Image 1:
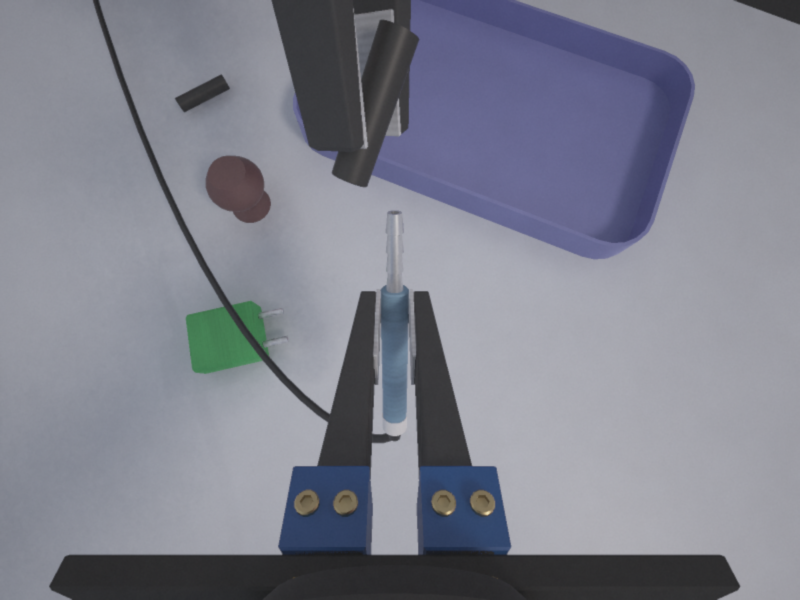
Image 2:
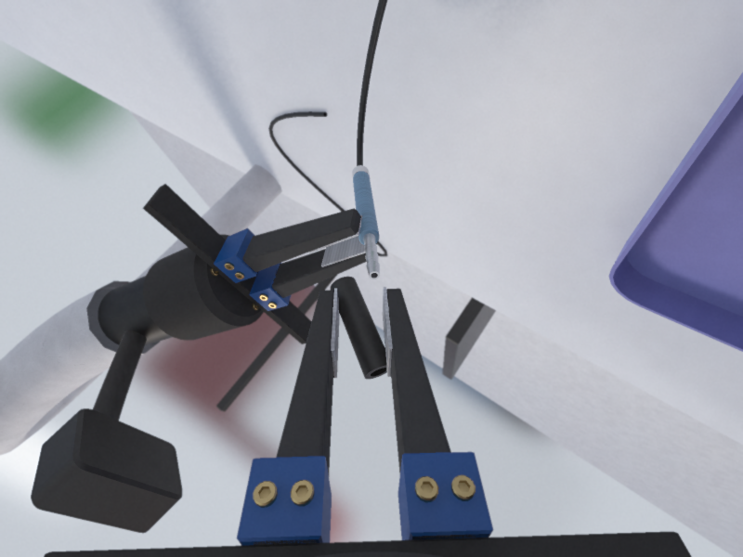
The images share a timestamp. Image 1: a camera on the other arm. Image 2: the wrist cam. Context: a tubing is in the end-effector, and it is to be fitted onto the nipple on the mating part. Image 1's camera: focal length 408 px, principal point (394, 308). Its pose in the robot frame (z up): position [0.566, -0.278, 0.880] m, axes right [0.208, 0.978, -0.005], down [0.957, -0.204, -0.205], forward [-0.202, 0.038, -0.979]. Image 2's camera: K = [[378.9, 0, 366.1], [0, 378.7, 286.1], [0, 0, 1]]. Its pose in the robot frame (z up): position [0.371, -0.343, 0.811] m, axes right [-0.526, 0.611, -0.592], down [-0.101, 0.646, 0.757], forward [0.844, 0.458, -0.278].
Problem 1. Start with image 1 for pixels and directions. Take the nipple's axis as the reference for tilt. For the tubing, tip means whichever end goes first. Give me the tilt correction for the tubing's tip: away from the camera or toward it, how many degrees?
Away from the camera, 7°
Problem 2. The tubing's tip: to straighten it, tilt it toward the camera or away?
Away, by 7°.
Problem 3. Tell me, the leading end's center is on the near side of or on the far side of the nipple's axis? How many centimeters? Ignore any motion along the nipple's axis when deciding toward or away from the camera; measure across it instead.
near side, 0.80 cm
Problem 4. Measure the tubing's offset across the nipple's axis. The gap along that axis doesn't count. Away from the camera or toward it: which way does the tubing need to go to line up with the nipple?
away
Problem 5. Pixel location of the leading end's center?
(349, 180)
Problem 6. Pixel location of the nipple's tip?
(394, 212)
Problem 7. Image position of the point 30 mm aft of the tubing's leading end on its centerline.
(386, 68)
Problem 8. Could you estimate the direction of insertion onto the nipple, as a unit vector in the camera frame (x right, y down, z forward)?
[0.00, 0.86, 0.51]
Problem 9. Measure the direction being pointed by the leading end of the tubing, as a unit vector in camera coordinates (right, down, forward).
[-0.37, 0.86, 0.36]
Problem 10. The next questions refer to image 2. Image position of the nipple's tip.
(374, 275)
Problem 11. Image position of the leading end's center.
(342, 284)
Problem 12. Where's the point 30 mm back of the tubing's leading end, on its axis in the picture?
(369, 349)
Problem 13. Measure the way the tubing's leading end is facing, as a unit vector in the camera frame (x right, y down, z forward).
[-0.36, -0.80, 0.48]
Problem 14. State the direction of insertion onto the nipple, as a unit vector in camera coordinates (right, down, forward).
[-0.08, -0.68, 0.72]
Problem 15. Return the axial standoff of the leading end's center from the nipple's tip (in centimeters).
1.21 cm
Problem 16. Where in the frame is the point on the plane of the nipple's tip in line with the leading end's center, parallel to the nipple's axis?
(341, 264)
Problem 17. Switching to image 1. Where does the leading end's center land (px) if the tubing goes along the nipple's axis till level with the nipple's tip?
(351, 221)
